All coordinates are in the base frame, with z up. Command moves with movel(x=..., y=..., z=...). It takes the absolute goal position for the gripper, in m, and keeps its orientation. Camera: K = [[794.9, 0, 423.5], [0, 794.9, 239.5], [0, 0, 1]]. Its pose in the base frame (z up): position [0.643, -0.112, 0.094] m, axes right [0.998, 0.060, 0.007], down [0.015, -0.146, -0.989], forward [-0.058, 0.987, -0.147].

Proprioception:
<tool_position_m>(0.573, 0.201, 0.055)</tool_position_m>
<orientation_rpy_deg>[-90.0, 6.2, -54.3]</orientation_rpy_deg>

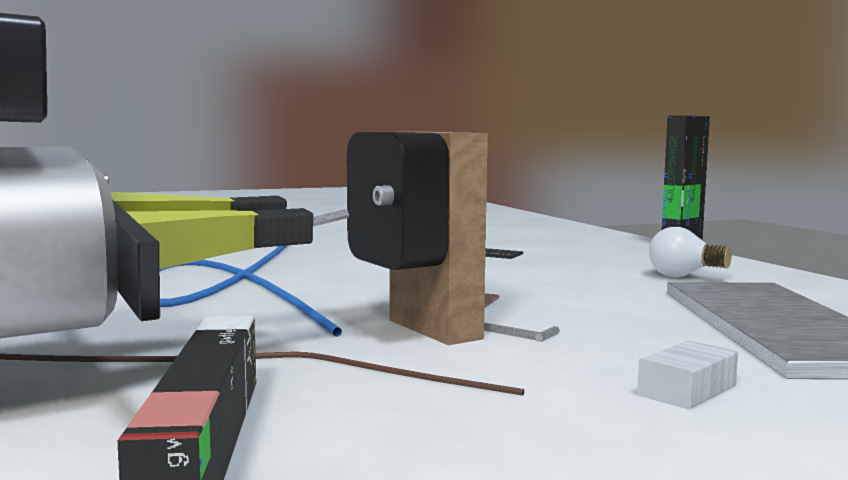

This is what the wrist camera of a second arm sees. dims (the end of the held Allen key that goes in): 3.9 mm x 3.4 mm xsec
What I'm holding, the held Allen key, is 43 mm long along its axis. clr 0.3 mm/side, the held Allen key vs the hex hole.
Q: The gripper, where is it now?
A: (0.573, 0.201, 0.055)

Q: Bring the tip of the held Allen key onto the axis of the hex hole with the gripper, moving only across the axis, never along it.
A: movel(x=0.578, y=0.193, z=0.063)

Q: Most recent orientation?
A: [-90.0, 6.2, -54.3]
